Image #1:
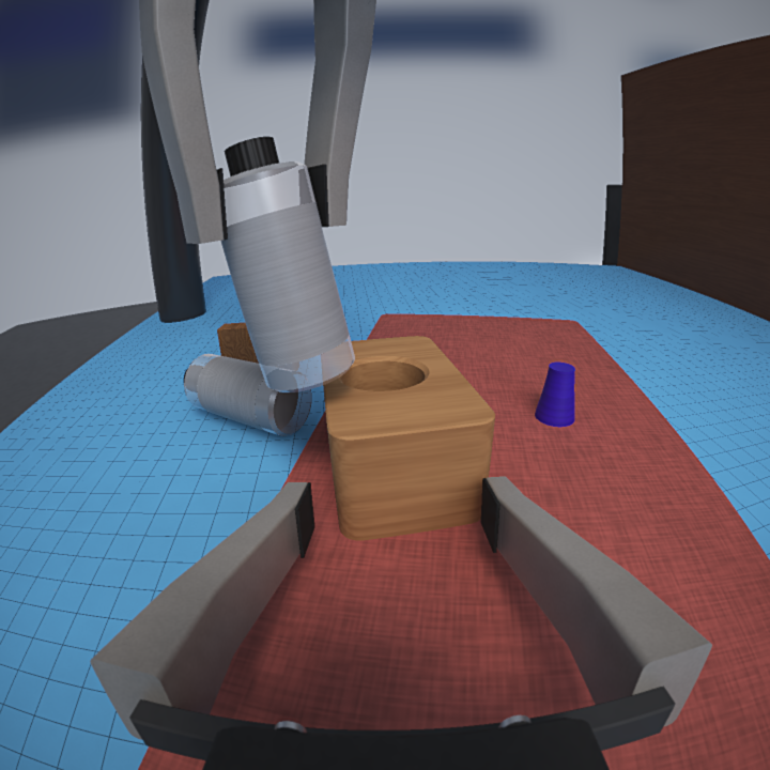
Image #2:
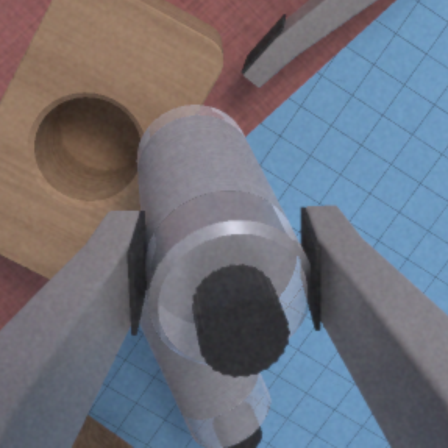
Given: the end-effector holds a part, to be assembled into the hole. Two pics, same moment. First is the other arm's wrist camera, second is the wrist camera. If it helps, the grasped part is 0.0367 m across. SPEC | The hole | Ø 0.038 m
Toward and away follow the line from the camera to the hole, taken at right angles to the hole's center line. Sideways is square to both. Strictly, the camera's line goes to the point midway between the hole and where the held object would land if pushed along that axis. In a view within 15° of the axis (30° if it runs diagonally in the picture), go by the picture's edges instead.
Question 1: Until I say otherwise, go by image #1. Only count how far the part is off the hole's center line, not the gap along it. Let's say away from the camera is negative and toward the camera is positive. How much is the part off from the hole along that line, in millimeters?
+21.7 mm
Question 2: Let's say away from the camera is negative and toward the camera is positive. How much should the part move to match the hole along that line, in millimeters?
-21.7 mm
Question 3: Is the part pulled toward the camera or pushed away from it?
pulled
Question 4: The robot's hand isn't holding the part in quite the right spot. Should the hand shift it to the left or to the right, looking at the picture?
It should shift it to the right.
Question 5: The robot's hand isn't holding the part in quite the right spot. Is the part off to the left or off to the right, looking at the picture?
It's off to the left.
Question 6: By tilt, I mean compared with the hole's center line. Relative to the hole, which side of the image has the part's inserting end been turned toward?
Right
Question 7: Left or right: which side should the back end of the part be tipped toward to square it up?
Right
